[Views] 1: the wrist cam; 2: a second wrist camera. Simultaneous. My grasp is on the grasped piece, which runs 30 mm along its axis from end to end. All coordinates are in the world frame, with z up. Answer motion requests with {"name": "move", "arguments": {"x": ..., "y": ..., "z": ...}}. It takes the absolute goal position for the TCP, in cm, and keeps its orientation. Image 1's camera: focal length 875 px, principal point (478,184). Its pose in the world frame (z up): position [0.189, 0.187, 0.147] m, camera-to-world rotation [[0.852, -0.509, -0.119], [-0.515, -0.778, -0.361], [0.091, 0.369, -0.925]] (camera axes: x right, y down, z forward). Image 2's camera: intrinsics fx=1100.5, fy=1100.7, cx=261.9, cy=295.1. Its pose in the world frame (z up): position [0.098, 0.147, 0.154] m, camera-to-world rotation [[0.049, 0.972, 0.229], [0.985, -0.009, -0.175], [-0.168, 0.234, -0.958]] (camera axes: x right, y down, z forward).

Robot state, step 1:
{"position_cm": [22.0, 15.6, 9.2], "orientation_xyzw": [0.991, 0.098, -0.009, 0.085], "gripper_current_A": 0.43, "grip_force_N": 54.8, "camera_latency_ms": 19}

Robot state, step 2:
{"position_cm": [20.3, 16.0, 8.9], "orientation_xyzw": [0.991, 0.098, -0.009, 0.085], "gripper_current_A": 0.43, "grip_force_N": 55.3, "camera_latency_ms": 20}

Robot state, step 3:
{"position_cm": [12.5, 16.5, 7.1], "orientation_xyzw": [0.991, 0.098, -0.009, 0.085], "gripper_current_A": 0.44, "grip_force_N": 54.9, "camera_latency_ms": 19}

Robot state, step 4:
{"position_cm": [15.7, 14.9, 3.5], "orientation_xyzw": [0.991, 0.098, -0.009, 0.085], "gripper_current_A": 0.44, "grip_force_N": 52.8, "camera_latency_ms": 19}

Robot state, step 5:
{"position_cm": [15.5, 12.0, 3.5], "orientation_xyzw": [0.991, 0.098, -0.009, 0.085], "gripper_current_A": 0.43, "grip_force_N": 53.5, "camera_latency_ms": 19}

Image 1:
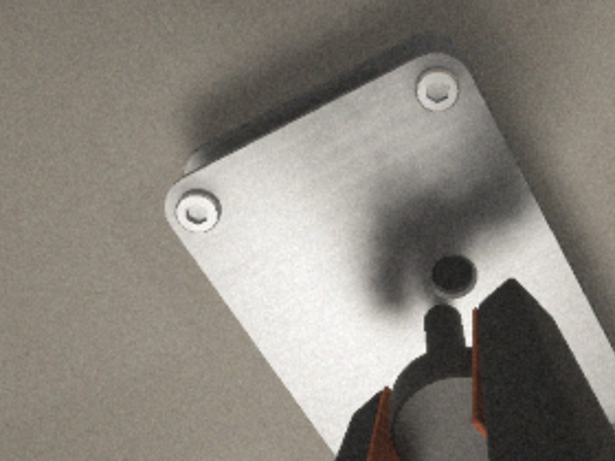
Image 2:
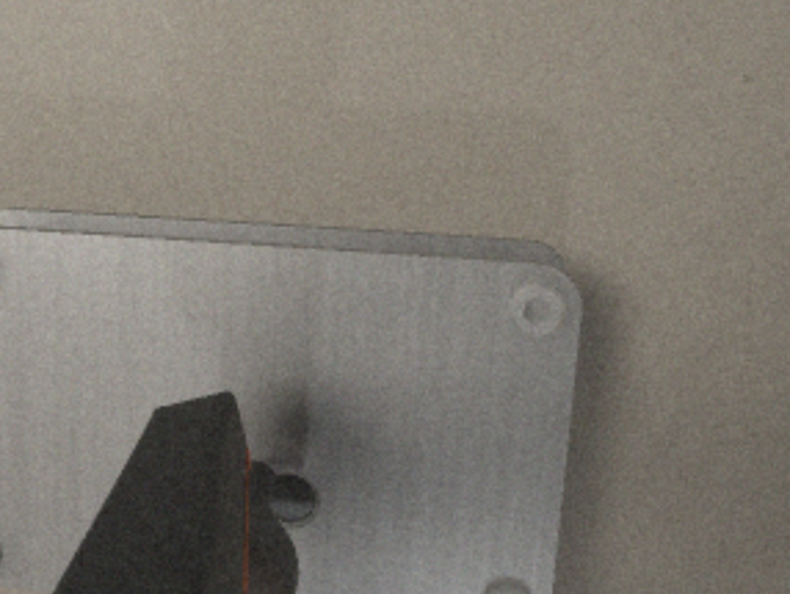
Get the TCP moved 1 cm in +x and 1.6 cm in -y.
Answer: {"name": "move", "arguments": {"x": 16.5, "y": 10.4, "z": 3.5}}
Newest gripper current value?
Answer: 0.43 A
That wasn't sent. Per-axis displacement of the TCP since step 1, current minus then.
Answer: [-6.5, -3.6, -5.7]
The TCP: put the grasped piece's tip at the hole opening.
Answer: {"name": "move", "arguments": {"x": 16.0, "y": 12.4, "z": 3.1}}
